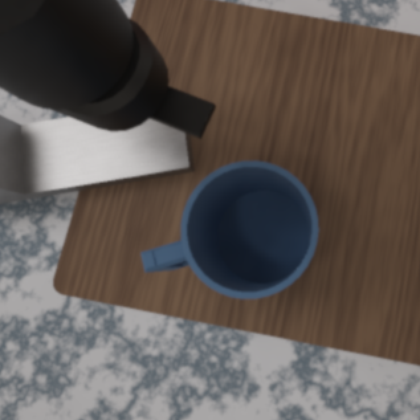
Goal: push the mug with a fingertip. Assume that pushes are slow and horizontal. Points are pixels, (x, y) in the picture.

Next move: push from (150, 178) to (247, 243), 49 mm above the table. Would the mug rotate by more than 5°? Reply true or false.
true
